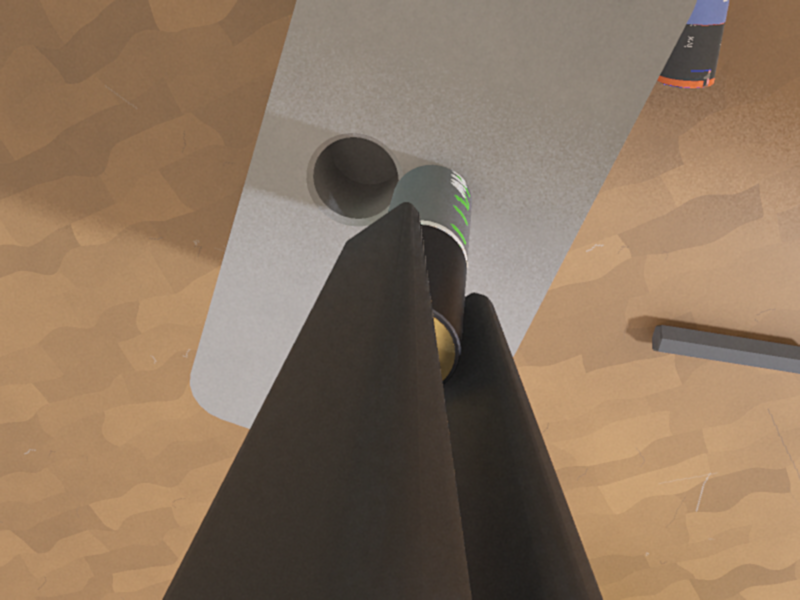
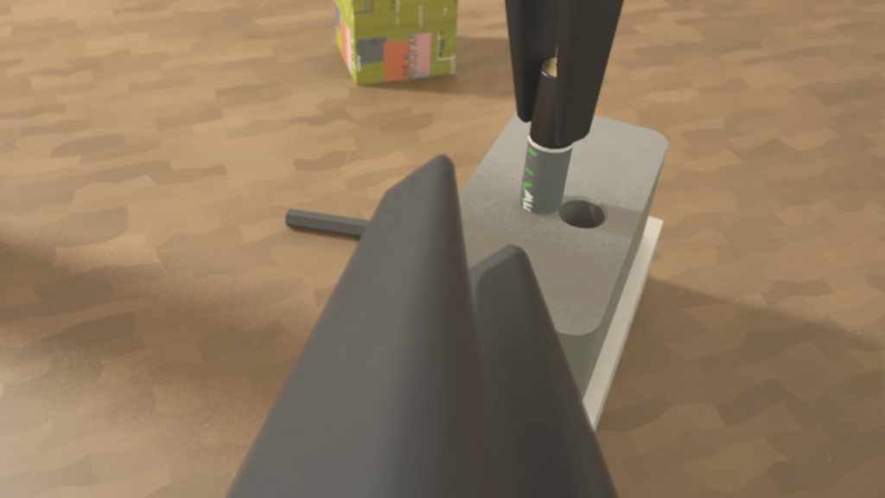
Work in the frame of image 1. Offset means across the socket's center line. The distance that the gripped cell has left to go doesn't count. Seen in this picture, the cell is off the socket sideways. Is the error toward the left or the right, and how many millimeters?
Toward the right, 14.4 mm
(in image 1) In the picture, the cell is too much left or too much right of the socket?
Too much right
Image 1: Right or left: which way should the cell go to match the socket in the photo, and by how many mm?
Left, 14.4 mm
